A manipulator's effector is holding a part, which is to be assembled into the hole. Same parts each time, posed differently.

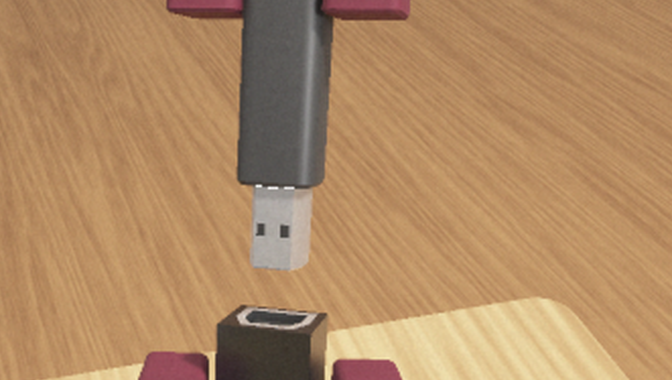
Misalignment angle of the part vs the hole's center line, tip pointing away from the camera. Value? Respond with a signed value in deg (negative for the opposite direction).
0

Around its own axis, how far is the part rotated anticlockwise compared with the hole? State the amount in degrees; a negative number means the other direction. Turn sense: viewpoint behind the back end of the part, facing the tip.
0

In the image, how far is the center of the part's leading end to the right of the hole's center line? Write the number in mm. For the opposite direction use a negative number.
0.0
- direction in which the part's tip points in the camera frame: [-0.03, 0.97, 0.24]

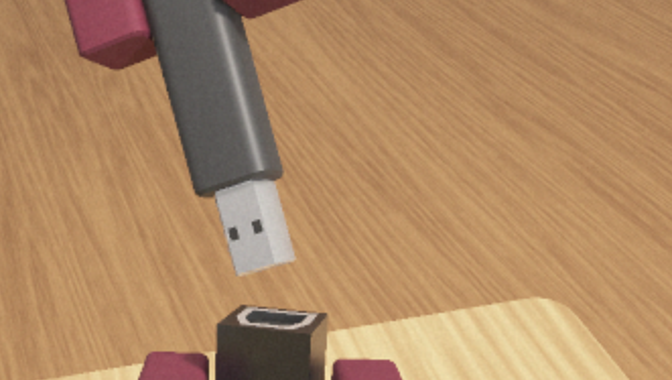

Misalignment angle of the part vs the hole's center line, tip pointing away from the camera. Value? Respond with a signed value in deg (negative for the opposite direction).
-13

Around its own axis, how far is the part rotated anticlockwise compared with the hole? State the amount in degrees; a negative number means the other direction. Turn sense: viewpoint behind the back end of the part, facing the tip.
0

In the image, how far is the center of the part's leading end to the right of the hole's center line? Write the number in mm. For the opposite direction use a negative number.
-1.9
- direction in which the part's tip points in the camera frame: [0.26, 0.96, 0.01]
